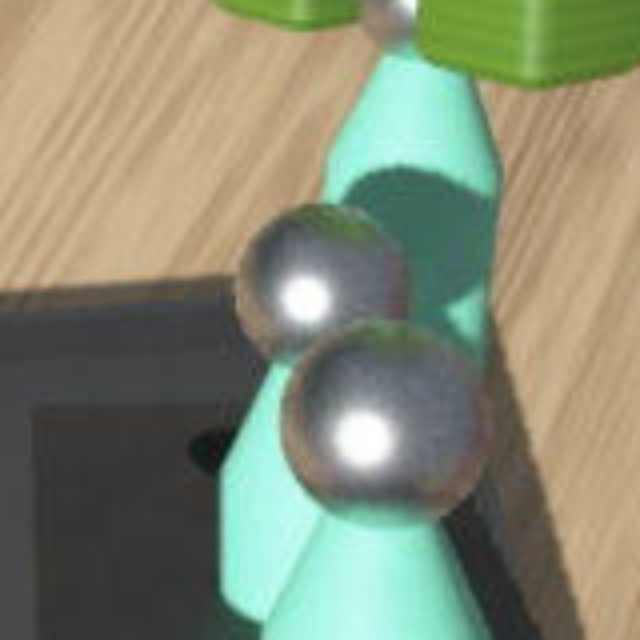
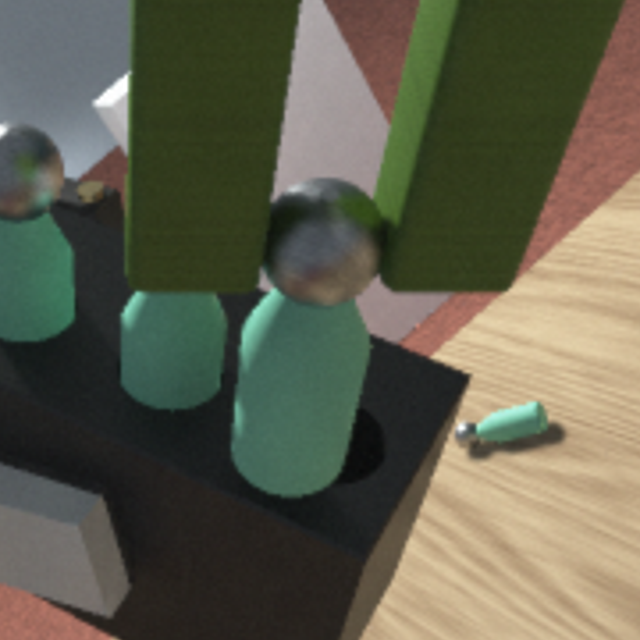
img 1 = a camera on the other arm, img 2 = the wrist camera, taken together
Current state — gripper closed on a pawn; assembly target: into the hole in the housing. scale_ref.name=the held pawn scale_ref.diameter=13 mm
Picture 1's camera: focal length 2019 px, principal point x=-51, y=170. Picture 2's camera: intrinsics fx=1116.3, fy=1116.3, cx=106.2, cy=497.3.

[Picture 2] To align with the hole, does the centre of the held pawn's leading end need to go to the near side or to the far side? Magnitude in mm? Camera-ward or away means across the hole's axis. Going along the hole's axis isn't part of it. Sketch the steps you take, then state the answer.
Picture 2: leading end at x=287, y=451, hole at x=330, y=439
Picture 1: leading end at x=392, y=399, hole at x=275, y=452
Let g be the gap along the axis, d the offset away from picture 2's camera, and s the offset to the right in picture 2
s ≈ -4.6 mm
In picture 2 it looks -2.5 mm out along the axis: 0.65 g + 0.76 d + 0.02 s = -2.5
In picture 1 it looks 4.4 mm out along the axis: 0.92 g - 0.16 d + 0.37 s = 4.4
Solving: g = 5.3 mm, d = -7.7 mm
So: Far side, 7.7 mm
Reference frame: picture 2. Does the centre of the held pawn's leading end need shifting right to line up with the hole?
Yes
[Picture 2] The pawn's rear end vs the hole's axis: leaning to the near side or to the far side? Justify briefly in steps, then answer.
If it were straight, the pawn would be seen about 39° from end-on
It's seen about 36° from end-on
Its rear end leans 39 - 36 = 3° to the near side, so its leading end points to the far side
So: Near side
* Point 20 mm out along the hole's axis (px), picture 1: x=279, y=213
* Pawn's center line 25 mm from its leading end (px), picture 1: x=422, y=89
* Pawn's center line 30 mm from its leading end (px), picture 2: x=318, y=264
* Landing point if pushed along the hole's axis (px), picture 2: x=281, y=479
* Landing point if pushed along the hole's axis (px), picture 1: x=390, y=462
